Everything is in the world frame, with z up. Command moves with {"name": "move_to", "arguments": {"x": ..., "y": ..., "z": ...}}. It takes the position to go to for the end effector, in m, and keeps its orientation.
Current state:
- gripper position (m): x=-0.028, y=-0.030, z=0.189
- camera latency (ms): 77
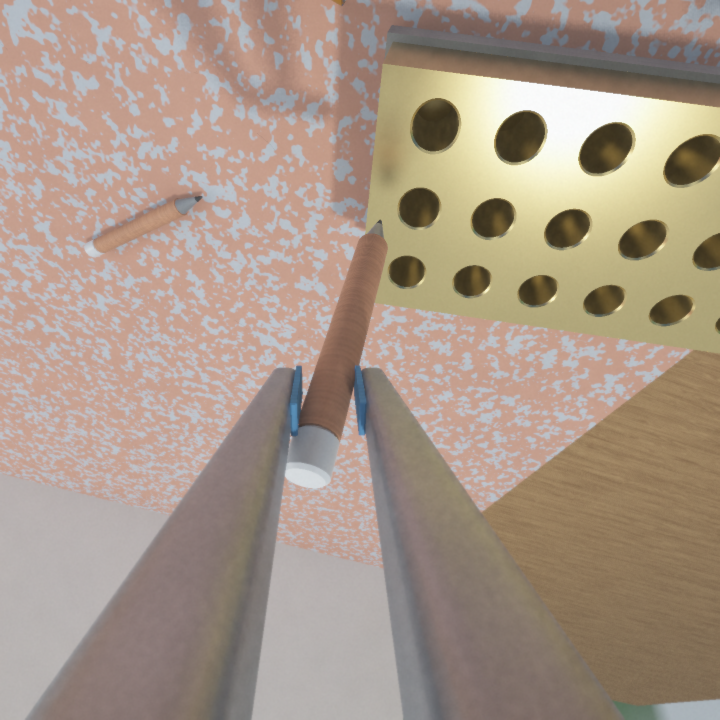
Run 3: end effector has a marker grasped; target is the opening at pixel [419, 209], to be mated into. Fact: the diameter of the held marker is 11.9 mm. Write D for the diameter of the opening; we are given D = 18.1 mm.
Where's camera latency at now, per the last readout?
77 ms
